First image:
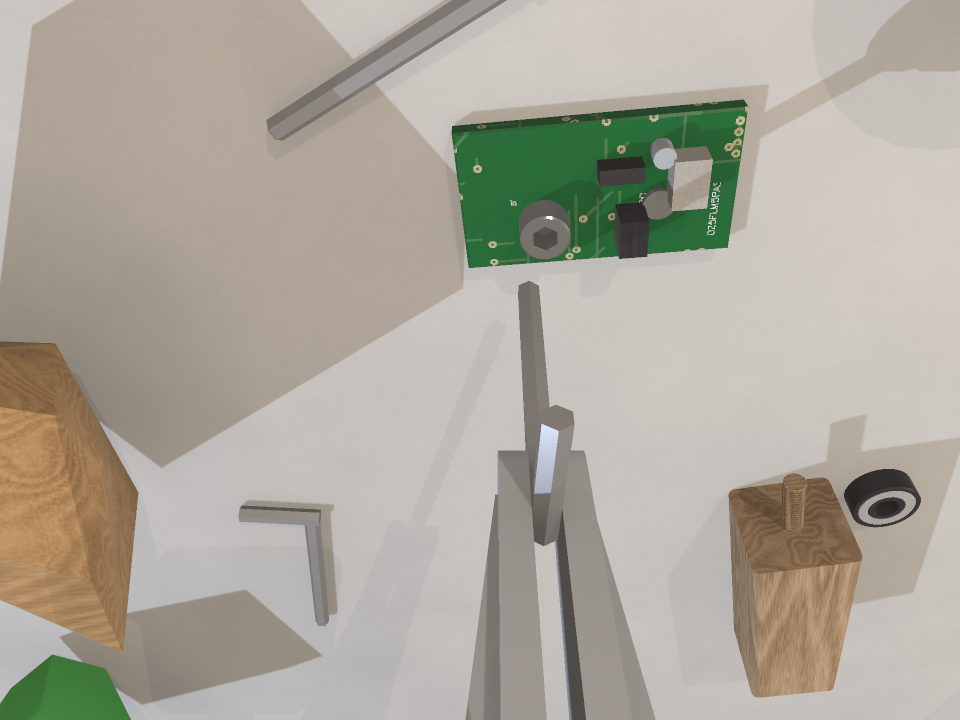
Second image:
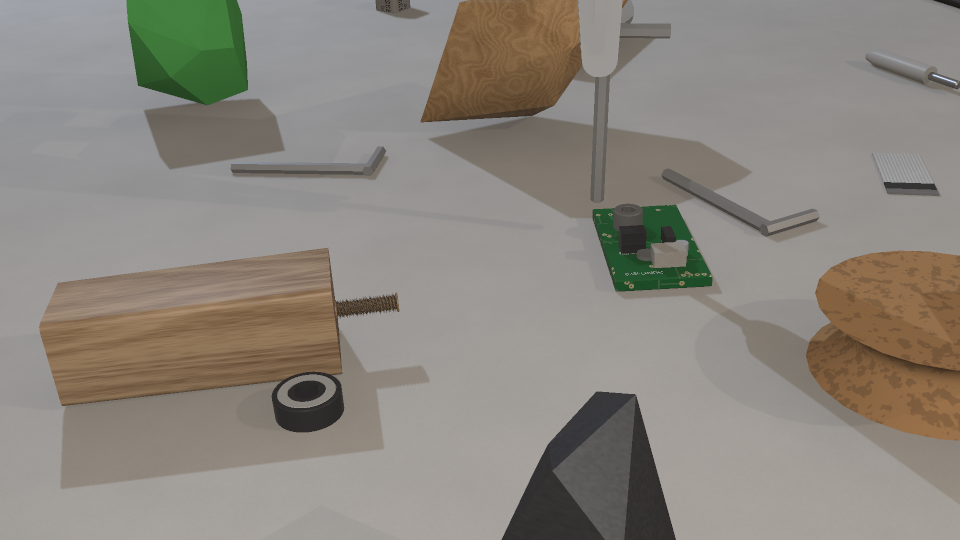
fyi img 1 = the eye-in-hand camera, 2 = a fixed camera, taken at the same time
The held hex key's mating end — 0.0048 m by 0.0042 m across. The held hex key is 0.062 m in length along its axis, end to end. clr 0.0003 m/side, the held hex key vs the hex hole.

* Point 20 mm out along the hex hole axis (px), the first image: [552, 299]
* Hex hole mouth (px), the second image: [628, 209]

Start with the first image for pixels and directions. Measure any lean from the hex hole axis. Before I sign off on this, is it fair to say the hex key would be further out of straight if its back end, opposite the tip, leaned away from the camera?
No
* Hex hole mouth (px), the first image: [545, 239]
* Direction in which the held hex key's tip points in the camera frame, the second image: [0.01, 0.89, 0.46]
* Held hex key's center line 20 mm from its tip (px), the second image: [599, 146]
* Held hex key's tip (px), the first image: [528, 289]
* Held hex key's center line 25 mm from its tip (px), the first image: [533, 367]
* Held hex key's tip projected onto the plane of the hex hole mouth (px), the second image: [596, 206]
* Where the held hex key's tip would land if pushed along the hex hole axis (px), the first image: [527, 283]

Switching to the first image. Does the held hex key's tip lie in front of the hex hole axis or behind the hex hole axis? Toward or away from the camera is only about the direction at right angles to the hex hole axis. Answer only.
Behind

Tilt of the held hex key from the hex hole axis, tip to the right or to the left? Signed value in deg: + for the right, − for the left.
0
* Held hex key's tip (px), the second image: [597, 200]
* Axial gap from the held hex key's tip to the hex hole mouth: 2.2 mm
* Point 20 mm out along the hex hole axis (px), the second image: [629, 155]
